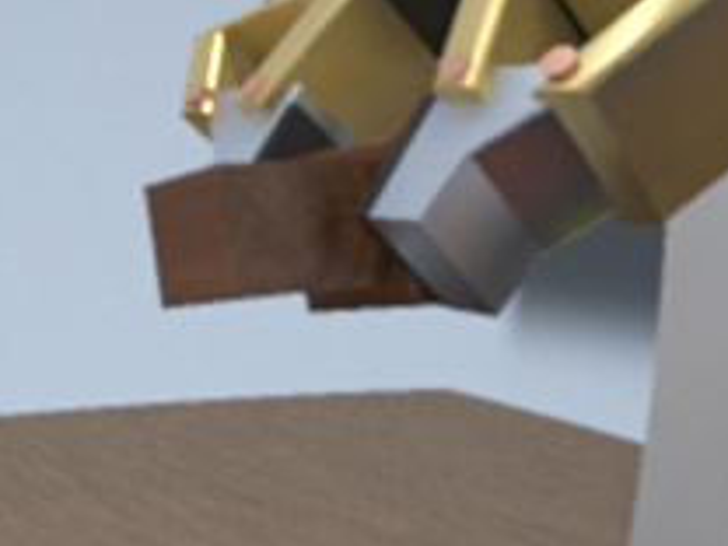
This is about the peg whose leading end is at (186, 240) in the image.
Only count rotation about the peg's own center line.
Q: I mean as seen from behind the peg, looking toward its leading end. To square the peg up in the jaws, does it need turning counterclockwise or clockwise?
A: Counterclockwise
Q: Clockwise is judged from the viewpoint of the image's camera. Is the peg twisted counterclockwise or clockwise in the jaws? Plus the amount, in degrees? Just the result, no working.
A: Counterclockwise, 9 degrees
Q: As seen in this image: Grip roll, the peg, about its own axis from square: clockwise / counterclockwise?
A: Counterclockwise
